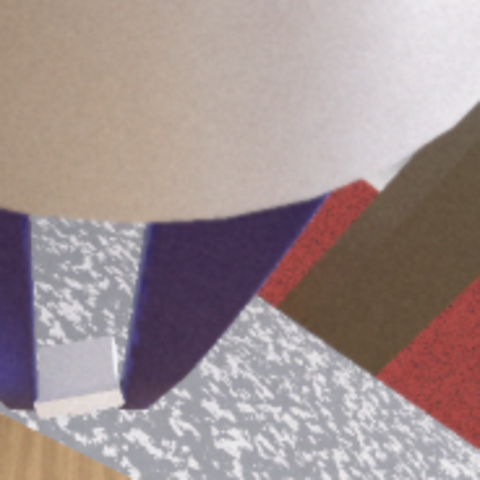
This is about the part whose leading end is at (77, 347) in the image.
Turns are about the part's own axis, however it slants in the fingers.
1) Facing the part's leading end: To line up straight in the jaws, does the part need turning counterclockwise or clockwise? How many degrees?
counterclockwise, 14 deg
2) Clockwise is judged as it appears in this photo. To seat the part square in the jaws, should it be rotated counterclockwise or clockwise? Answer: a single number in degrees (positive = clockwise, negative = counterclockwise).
14
